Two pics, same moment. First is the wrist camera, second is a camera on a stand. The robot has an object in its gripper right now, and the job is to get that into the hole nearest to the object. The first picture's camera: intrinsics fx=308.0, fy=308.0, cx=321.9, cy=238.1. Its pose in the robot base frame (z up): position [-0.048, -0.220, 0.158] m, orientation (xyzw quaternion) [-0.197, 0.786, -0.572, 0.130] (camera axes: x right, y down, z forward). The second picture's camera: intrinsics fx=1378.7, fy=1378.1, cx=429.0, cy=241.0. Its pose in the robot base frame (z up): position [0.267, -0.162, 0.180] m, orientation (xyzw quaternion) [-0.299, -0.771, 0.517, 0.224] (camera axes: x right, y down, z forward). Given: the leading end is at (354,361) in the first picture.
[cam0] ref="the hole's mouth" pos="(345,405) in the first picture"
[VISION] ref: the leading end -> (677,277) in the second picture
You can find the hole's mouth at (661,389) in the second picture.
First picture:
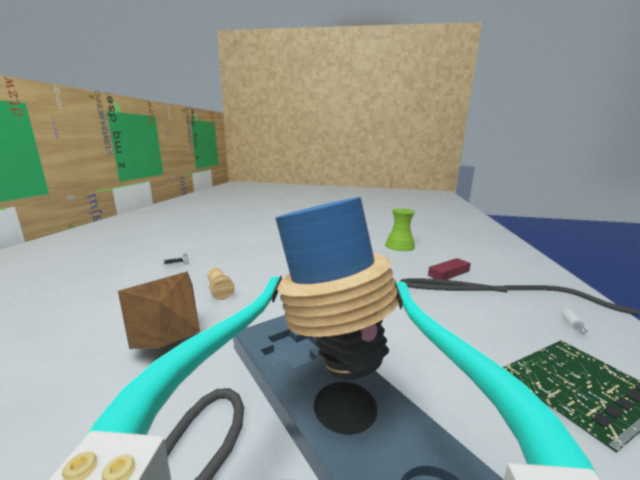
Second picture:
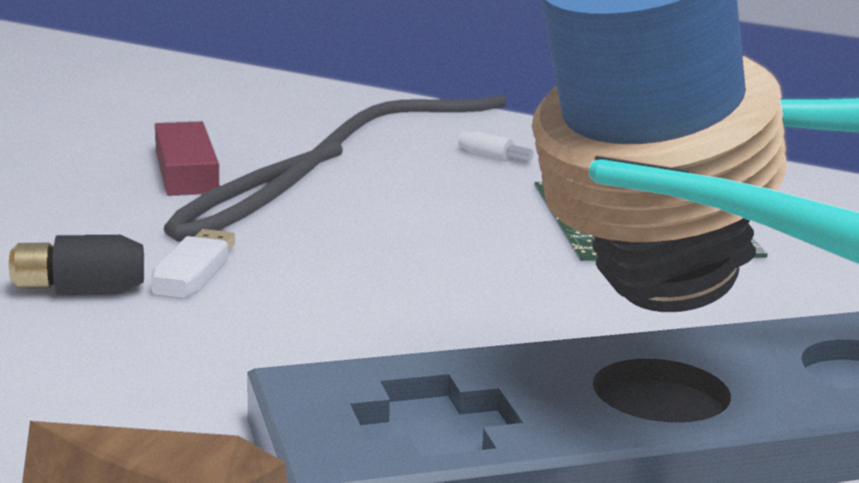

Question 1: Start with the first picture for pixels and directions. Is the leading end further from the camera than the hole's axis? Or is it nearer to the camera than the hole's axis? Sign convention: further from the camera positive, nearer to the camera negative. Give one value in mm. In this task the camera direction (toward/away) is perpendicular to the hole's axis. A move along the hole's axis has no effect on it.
0.0

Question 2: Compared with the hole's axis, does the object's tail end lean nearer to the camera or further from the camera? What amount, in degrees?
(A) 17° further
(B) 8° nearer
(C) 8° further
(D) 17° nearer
C

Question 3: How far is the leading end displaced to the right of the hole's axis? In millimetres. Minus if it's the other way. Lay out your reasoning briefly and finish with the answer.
Leading end at (354,361), hole at (345,405)
Gap along the axis ≈ 30.1 mm
Pushed straight in, it lands at (352,406)
Its miss has a component of 6.6 px to the right
Scale that way ≈ 1.81 px/mm
Offset = 6.6 / 1.81 = 3.6 mm
=> 3.6

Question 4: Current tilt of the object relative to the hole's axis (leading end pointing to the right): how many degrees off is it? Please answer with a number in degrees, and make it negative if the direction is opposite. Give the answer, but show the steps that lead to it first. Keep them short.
Leading end at (354,361)
50 mm back along its center line: (333,271)
If it were straight, that would be at (360,275)
The difference has a component of 27.9 px to the left
At about 2.05 px/mm, that's 27.9 / 2.05 = 13.6 mm
Its tail end leans asin(13.6 / 50) = 16° that way, so its leading end points to the right
=> 16
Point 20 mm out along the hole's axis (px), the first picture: (347,376)
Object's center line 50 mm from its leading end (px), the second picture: (653,103)
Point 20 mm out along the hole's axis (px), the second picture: (669,318)
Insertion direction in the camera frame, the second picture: [-0.04, 0.93, 0.37]
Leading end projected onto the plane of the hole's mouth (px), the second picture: (665,383)

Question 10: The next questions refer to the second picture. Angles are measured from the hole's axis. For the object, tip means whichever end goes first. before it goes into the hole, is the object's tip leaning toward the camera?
no

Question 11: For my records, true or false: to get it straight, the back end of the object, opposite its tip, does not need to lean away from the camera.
False
